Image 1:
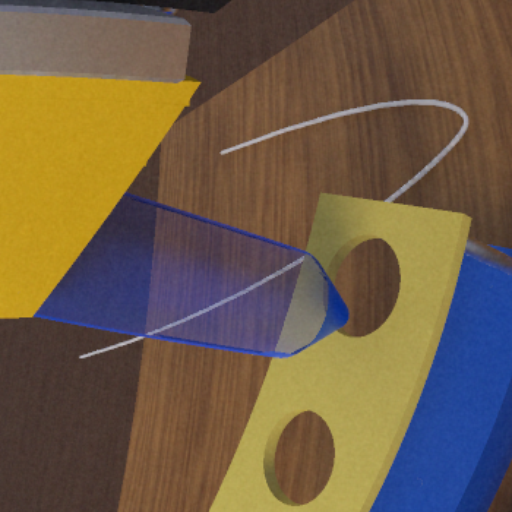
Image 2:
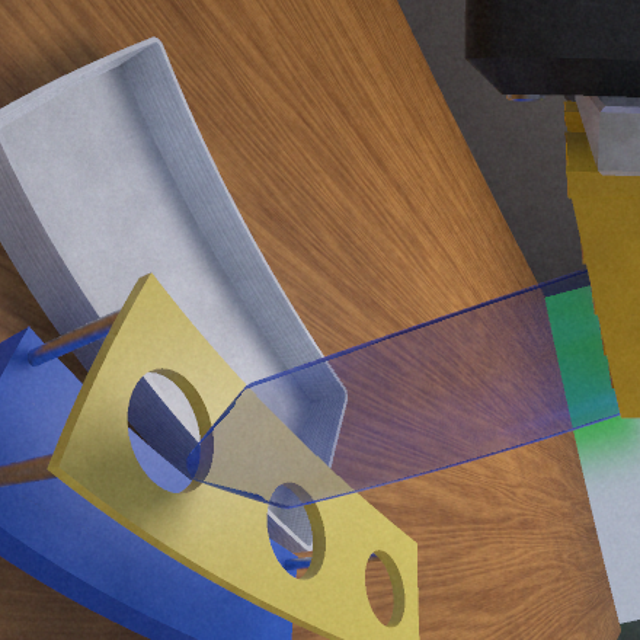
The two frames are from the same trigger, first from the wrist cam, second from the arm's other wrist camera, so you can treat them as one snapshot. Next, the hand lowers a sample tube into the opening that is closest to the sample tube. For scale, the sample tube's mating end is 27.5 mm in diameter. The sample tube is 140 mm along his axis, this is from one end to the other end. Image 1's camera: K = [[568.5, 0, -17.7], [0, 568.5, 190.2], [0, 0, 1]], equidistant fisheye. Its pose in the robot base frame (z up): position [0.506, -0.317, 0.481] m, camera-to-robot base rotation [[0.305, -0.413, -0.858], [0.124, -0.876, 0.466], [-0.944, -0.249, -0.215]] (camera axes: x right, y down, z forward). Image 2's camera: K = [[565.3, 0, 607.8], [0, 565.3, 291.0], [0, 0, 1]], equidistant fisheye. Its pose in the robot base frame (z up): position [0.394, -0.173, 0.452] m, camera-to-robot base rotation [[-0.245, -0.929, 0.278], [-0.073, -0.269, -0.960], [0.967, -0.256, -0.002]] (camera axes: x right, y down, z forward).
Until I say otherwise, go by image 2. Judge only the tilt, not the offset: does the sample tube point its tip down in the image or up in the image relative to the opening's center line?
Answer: down
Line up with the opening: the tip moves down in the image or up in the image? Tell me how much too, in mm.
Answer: 9.0 mm up
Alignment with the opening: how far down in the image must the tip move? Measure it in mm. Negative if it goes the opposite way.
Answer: -9.0
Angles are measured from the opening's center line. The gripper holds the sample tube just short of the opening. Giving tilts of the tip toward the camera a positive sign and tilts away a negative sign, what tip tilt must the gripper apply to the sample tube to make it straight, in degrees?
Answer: -2°
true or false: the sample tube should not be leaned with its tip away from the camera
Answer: false
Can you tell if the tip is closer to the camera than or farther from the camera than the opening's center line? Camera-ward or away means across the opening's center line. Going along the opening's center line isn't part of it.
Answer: farther
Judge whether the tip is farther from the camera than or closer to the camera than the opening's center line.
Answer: farther
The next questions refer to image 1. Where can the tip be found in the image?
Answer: [339, 315]
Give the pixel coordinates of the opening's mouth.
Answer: [359, 285]
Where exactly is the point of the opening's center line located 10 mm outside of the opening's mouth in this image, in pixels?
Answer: [338, 279]
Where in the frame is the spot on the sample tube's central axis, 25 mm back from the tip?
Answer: [285, 302]
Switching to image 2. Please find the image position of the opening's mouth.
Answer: [173, 430]
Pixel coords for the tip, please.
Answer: [196, 467]
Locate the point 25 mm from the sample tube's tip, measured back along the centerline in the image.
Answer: [275, 444]
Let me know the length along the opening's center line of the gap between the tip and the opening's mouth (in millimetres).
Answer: 0.4
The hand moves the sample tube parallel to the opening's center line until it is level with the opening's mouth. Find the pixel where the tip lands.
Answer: [195, 467]
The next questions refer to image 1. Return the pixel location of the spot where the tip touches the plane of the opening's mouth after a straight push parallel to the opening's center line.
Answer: [340, 315]
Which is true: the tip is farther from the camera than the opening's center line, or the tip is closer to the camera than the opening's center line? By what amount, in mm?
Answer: 4.4 mm farther
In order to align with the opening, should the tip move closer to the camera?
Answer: yes
